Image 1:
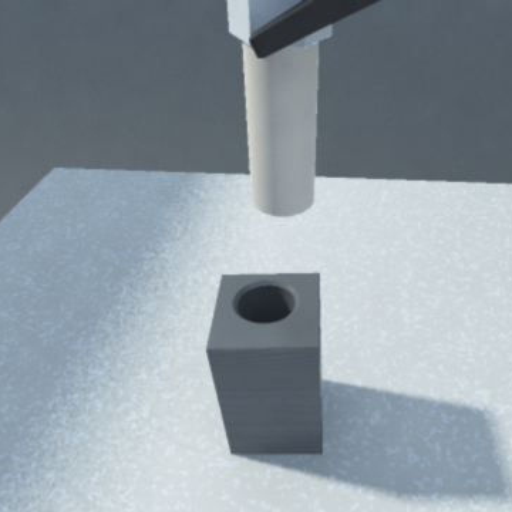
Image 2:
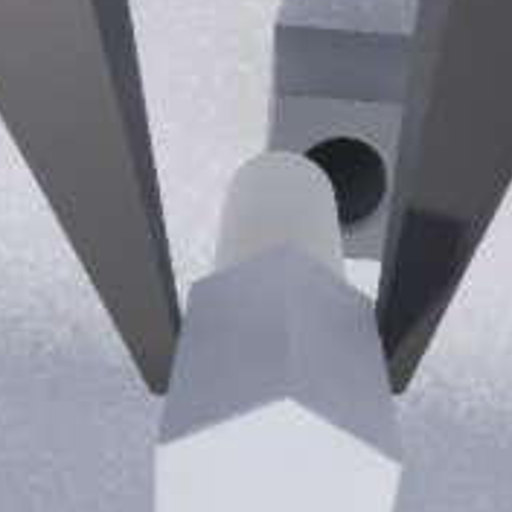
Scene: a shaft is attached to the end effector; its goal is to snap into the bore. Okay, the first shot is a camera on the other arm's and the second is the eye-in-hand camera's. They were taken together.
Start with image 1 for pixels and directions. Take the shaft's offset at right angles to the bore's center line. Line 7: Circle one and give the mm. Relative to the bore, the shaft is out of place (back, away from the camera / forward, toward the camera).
Back, away from the camera, 16.1 mm

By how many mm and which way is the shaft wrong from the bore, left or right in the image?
10.7 mm right

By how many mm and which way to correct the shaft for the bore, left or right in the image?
10.7 mm left

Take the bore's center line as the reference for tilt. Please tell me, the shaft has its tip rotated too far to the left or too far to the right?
Too far to the left.

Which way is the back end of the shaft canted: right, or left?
It's canted right.
